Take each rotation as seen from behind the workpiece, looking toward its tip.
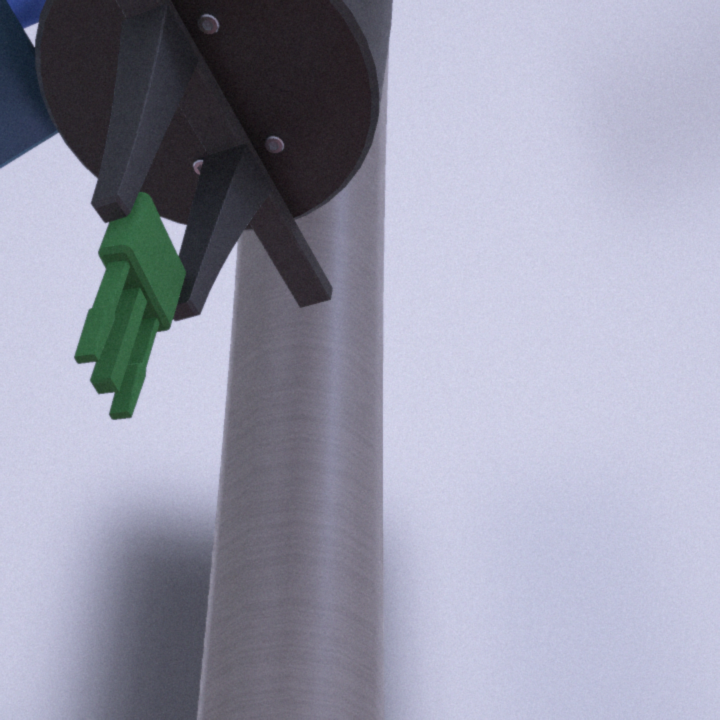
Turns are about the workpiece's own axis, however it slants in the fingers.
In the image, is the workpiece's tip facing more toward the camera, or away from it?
toward
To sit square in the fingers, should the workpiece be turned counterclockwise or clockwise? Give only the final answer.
clockwise
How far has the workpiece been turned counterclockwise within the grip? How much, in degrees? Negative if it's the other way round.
9
